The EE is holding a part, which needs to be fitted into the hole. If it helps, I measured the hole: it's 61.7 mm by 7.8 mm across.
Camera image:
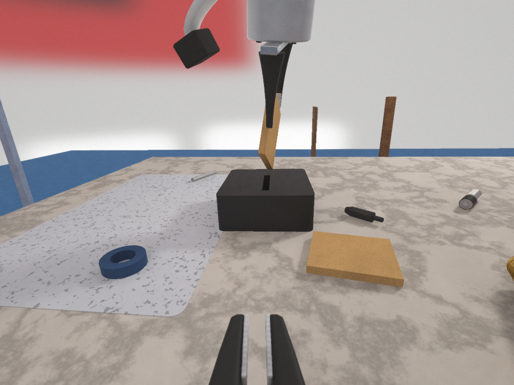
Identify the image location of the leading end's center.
[266, 162]

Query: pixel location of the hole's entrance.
[266, 182]

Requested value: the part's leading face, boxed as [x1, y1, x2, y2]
[257, 153, 272, 169]

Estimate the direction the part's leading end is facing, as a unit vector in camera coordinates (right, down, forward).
[-0.15, 0.98, -0.14]

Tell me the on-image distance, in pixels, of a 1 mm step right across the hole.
0.8

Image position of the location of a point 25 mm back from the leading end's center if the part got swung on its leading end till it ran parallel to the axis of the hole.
[265, 138]

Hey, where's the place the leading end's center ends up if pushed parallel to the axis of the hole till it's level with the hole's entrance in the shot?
[266, 188]

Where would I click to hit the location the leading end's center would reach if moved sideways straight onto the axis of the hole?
[265, 157]

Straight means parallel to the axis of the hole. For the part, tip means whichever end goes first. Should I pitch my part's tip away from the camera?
Yes.

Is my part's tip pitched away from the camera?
No.

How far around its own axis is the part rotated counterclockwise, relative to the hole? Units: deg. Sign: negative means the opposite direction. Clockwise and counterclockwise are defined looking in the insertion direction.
-8

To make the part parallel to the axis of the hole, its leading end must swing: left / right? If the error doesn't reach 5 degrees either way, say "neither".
right

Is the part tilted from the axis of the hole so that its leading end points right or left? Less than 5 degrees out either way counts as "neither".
left

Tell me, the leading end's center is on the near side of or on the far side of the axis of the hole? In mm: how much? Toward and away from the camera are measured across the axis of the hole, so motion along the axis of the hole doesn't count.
Hard to tell from this view: probably between 33.0 mm to the near side and 16.0 mm to the near side. I'd look again from closer, or from another side.
